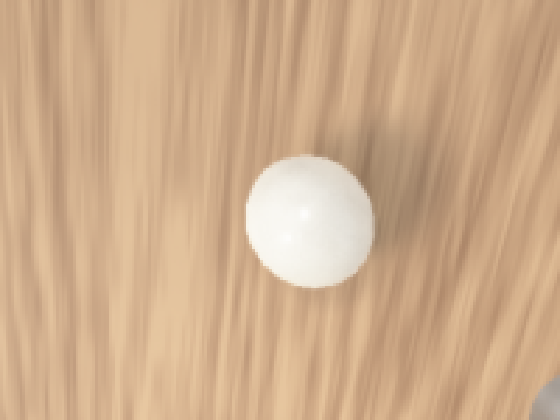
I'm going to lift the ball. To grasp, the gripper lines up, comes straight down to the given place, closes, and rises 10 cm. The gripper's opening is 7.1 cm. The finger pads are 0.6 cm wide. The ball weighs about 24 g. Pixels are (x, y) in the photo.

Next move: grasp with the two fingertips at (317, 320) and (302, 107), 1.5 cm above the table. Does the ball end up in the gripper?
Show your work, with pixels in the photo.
Way in: clear.
The fingers overlap it by 2.7 cm from their tips.
Width at the pads: 4.2 cm
Once gripped, the pads press on it head-on.
Weight: about 24 g
Center of mass: (311, 223), 0.2 cm horizontally from the middle of where it's gripped
The pads can hold that.
Answer: Yes
